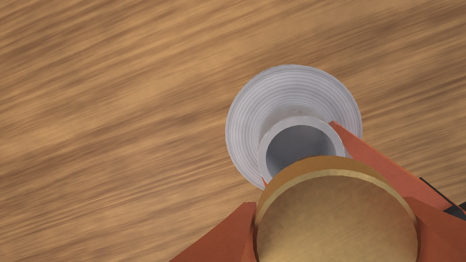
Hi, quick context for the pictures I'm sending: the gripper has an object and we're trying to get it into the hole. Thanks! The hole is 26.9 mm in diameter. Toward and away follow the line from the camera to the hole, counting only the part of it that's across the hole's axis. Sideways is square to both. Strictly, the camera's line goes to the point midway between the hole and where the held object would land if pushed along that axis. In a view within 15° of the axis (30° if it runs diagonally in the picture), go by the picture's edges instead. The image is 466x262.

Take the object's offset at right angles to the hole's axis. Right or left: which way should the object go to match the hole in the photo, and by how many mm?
Left, 1.7 mm
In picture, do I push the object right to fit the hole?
No
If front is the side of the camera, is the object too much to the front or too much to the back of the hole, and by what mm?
Too much to the back, 4.1 mm.
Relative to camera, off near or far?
Far
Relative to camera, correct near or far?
Near
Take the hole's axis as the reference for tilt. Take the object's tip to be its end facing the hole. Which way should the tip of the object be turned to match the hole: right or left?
Left
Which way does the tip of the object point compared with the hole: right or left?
Right
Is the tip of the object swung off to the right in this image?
Yes.
